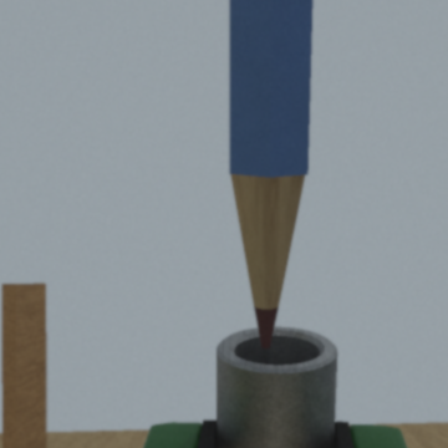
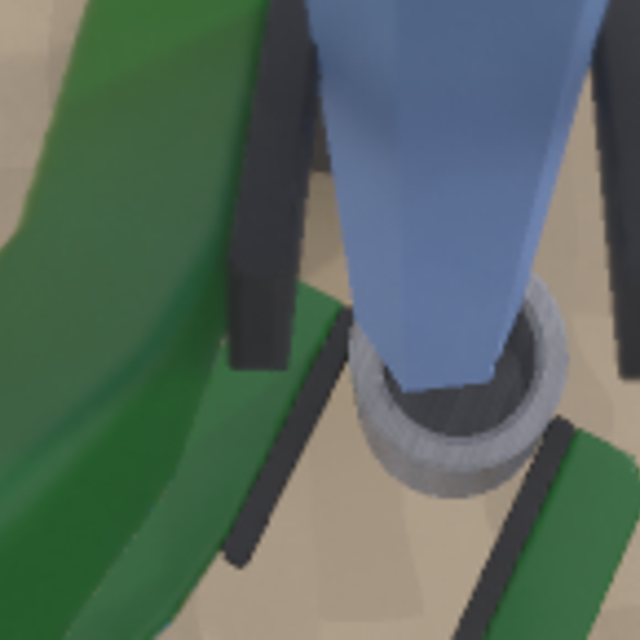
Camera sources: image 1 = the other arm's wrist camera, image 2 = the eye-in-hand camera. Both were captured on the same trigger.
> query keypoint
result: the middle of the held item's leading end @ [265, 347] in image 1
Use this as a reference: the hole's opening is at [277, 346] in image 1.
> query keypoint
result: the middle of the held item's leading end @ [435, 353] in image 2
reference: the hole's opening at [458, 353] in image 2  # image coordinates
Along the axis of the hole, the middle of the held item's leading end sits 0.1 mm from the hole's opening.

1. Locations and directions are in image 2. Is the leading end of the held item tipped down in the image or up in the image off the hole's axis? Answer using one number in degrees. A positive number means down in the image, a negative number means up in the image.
0
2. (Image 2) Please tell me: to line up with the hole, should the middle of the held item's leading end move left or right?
right
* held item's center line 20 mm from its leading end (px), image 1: [267, 195]
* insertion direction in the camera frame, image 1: [-0.01, 0.97, 0.25]
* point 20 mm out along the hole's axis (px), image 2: [463, 316]
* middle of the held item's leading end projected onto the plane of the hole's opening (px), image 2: [435, 353]
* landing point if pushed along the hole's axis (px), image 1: [265, 348]
